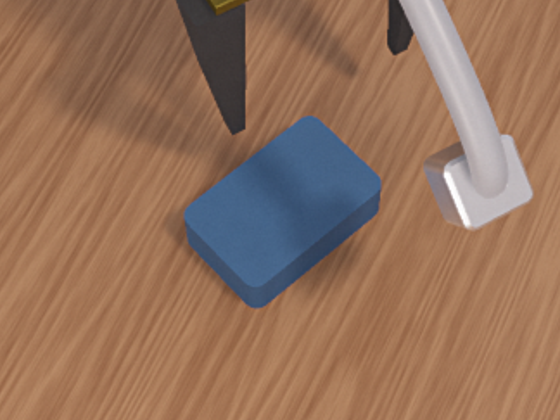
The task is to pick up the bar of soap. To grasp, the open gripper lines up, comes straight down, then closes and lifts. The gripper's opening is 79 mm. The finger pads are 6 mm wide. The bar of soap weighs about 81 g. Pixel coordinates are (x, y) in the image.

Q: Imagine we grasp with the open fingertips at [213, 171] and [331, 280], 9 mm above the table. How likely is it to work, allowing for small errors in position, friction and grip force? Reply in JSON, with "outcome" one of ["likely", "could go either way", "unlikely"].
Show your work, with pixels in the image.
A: Way in: clear.
The fingers overlap it by 15 mm from their tips.
Width at the pads: 52 mm
Once gripped, the pads press on it head-on.
Weight: about 81 g
Center of mass: [283, 210], 8 mm horizontally from the middle of where it's gripped
The pads can hold that.
Answer: {"outcome": "likely"}
